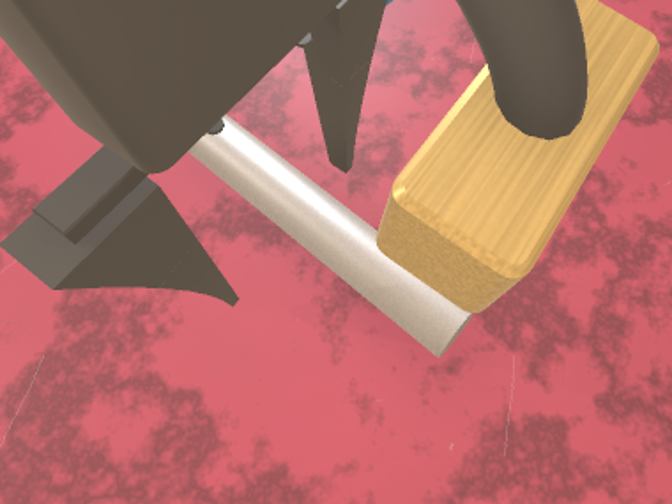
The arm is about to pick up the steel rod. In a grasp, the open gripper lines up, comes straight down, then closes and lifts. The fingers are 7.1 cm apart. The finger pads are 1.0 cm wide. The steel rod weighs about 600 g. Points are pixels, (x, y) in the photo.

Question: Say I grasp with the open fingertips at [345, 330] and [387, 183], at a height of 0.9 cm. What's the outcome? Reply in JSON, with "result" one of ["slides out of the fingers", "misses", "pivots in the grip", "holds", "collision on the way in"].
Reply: {"result": "pivots in the grip"}
